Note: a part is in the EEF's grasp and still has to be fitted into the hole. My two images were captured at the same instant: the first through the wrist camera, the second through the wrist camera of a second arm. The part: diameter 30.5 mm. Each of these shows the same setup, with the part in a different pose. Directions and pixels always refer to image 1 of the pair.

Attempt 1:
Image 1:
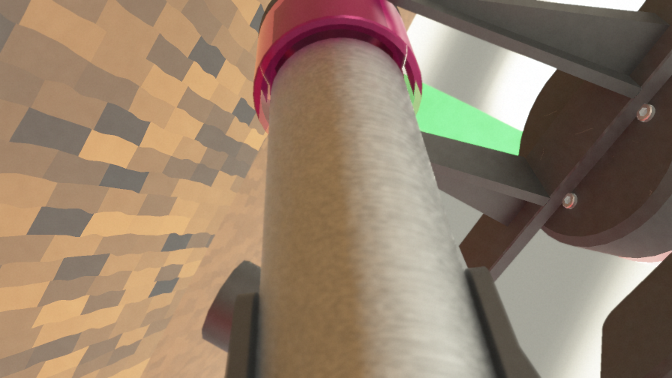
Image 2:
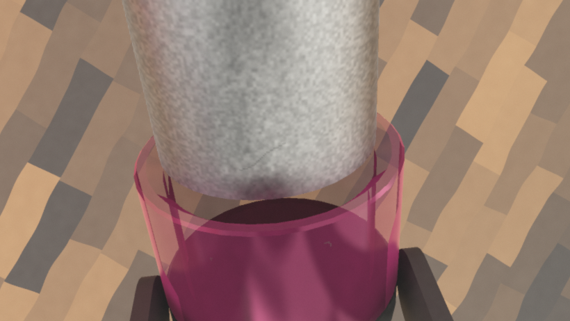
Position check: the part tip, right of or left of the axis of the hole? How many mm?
0 mm
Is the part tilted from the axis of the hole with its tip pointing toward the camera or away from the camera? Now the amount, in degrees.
0 degrees
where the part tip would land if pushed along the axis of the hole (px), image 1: [338, 97]
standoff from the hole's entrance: 2 mm

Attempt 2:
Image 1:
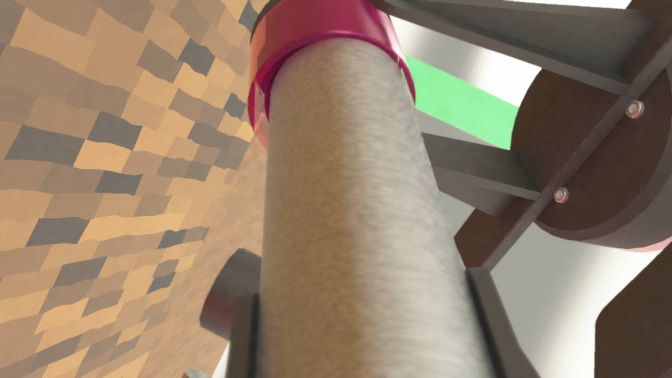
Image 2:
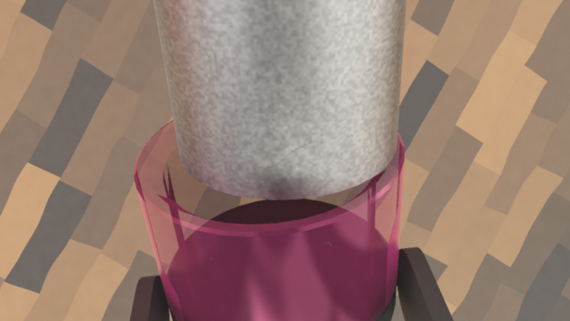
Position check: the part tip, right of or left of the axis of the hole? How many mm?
2 mm right
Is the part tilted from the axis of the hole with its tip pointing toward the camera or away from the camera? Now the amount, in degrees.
3 degrees away
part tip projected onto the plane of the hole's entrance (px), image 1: [338, 99]
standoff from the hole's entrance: 1 mm

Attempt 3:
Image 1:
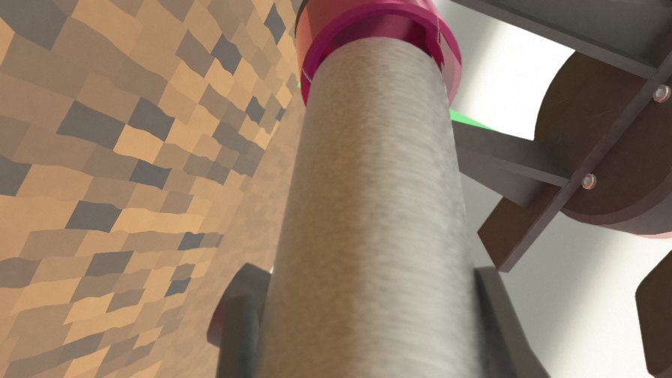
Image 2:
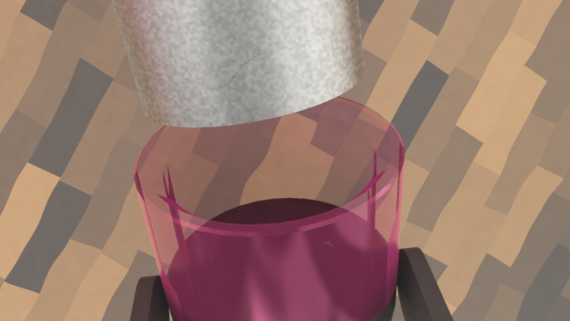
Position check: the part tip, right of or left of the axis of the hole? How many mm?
2 mm left
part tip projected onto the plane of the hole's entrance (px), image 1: [371, 82]
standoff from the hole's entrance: 9 mm

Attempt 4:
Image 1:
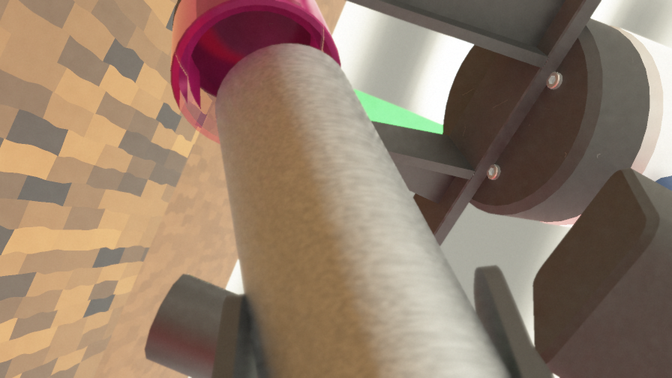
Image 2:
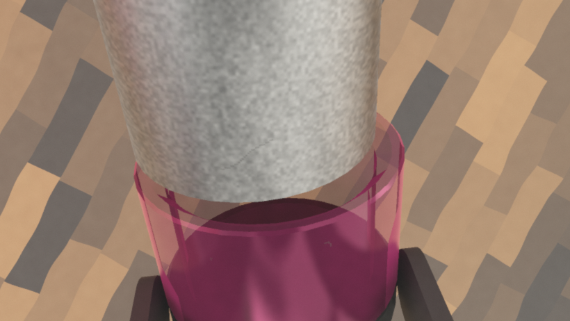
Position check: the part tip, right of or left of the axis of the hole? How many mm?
4 mm right
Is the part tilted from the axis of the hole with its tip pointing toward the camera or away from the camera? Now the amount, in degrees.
1 degree toward
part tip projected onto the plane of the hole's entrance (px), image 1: [281, 93]
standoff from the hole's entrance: 7 mm

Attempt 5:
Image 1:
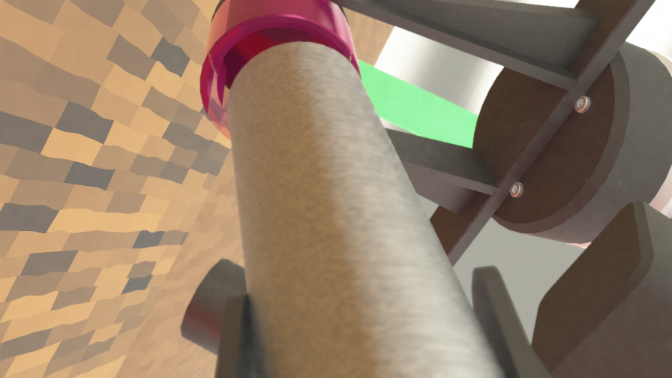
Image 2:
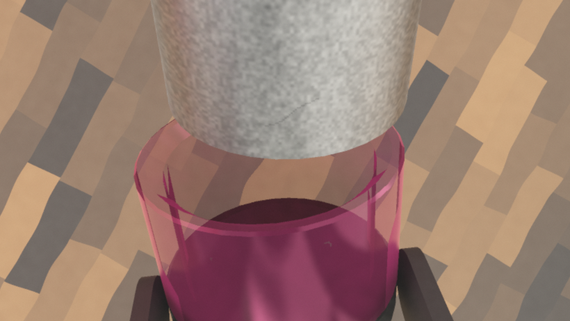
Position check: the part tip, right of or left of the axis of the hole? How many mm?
3 mm right
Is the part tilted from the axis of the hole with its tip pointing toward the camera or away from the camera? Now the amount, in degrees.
0 degrees
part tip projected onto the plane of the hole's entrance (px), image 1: [295, 84]
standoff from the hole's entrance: 10 mm
